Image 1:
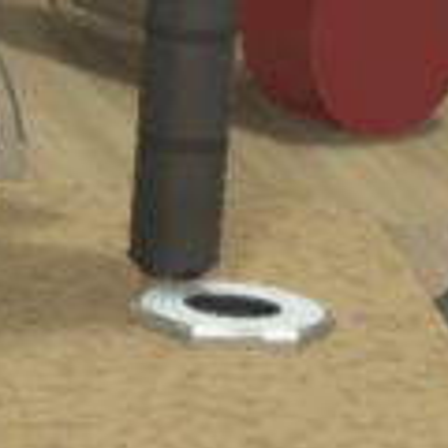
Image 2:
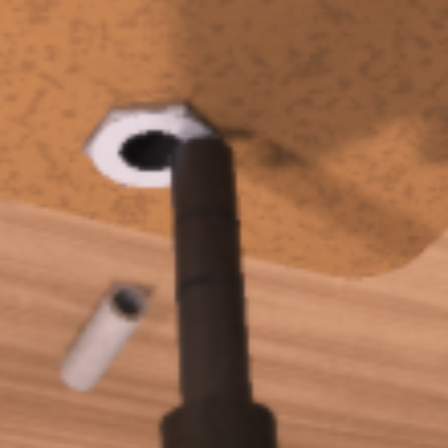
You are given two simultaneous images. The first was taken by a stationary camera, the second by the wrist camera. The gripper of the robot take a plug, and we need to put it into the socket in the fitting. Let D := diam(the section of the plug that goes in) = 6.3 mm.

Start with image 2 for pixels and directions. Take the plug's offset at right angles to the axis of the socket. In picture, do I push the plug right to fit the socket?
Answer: No

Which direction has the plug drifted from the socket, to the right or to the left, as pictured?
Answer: It has drifted to the right.

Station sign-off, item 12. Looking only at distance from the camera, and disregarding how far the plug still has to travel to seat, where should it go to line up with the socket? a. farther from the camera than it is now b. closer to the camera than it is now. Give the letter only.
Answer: a

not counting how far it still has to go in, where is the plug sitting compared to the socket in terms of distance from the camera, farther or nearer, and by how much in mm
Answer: nearer, 2 mm
